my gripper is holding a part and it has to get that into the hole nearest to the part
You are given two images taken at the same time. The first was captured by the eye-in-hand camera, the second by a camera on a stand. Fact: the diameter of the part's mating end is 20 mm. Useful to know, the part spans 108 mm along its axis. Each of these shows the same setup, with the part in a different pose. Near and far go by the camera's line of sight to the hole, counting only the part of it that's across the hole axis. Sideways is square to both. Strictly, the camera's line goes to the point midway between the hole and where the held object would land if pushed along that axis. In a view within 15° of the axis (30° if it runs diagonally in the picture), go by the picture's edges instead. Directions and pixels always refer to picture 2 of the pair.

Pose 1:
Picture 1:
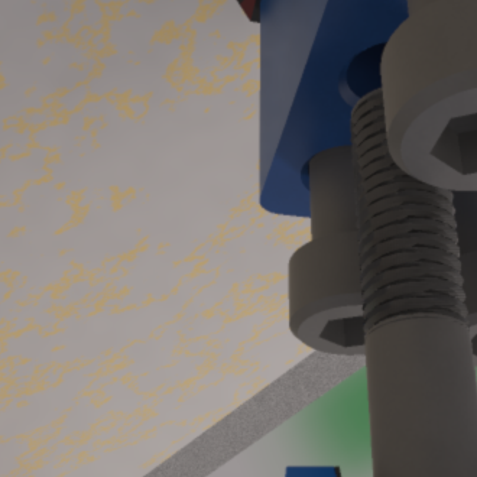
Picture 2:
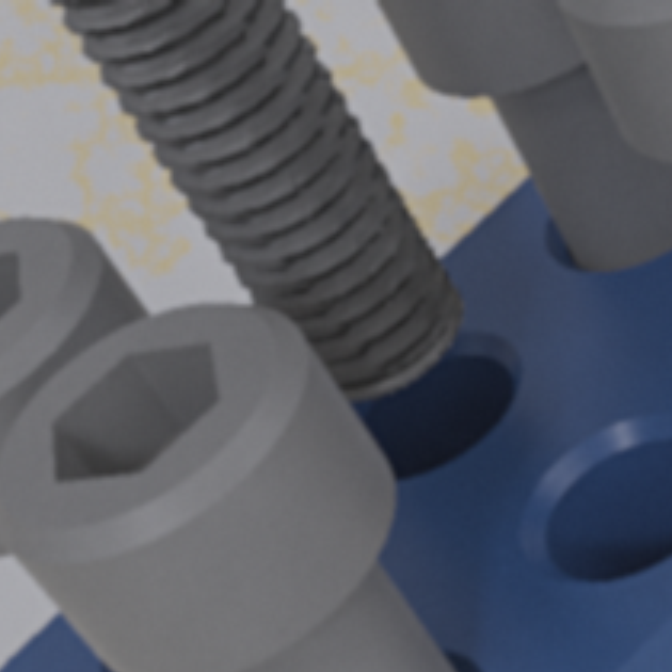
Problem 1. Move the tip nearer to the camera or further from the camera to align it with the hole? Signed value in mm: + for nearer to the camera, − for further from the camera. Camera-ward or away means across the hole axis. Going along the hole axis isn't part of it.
0.0
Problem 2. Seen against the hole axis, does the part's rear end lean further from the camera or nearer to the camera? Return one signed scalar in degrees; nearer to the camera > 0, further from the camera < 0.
0
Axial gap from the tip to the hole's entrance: 9.4 mm

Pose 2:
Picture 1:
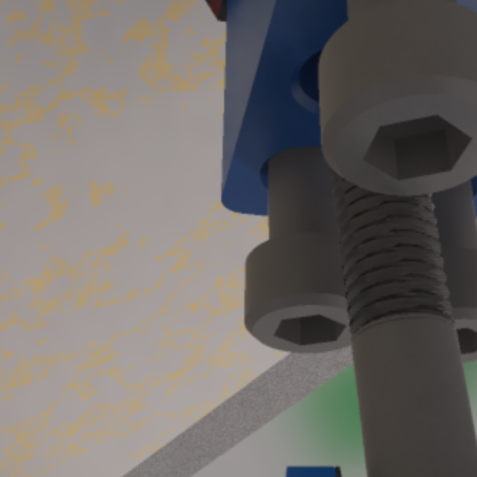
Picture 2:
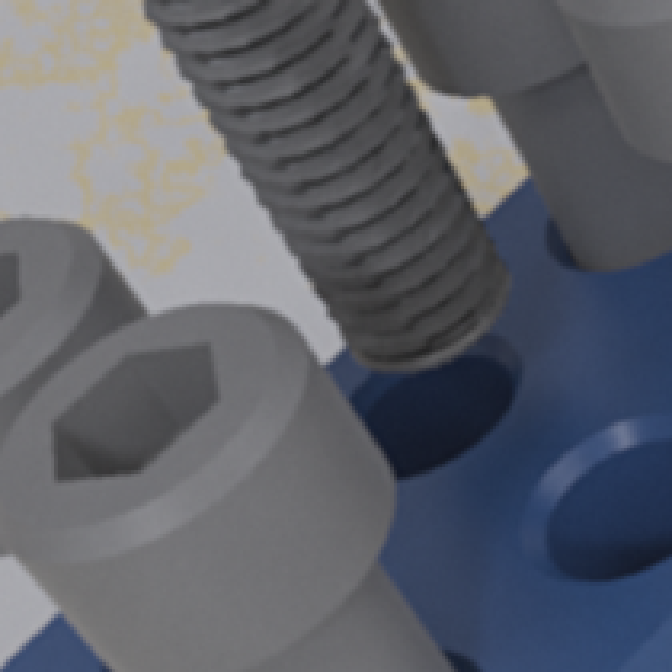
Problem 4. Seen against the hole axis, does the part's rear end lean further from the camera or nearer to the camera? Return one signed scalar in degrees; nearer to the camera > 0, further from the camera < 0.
3
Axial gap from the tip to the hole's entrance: 10.8 mm
